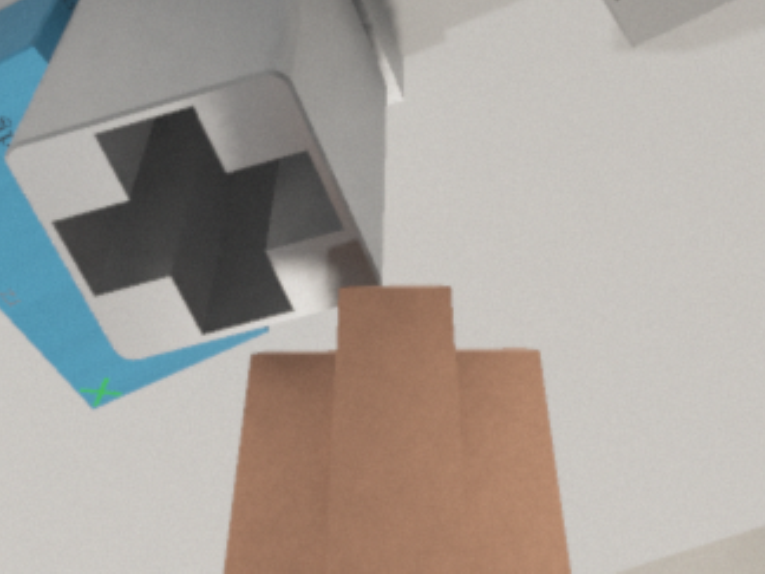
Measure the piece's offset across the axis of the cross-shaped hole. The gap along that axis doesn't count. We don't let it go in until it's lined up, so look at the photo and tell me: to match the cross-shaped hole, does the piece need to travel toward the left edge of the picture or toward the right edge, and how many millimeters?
Toward the left edge, 21 mm

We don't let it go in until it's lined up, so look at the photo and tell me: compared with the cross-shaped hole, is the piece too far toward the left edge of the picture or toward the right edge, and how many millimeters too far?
Toward the right edge, 21 mm

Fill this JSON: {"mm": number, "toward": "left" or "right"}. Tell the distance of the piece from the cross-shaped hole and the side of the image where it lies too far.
{"mm": 21, "toward": "right"}

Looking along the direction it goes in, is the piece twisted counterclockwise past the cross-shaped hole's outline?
No.

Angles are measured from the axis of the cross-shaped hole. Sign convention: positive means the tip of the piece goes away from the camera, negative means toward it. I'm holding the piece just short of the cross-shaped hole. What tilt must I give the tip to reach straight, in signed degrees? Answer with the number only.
2.9

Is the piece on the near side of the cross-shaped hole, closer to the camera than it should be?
No

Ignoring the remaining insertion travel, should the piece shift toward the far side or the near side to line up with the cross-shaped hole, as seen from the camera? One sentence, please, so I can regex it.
It should shift toward the near side.
